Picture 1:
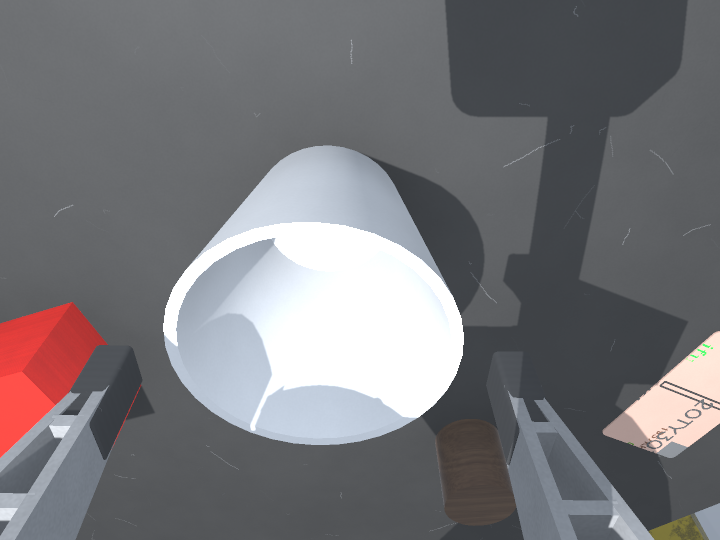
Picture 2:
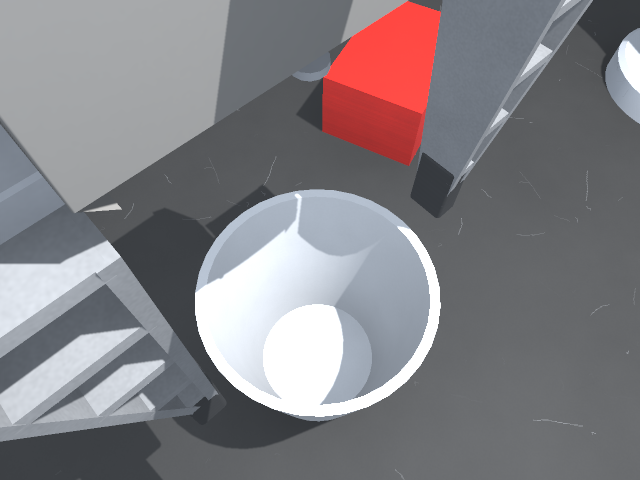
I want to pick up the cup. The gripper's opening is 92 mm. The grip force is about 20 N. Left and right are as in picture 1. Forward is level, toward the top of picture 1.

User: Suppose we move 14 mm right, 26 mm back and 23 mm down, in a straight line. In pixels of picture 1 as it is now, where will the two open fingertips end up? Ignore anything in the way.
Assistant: [225, 370] and [507, 374]

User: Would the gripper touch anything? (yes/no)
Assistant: yes

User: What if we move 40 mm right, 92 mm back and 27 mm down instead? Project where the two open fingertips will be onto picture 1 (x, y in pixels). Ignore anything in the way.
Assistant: [316, 480] and [543, 483]

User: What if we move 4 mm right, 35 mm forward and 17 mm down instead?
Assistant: [143, 215] and [509, 221]

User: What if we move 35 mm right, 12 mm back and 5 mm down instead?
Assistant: [280, 381] and [603, 386]

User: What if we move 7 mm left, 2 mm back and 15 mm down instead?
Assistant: [132, 330] and [453, 335]
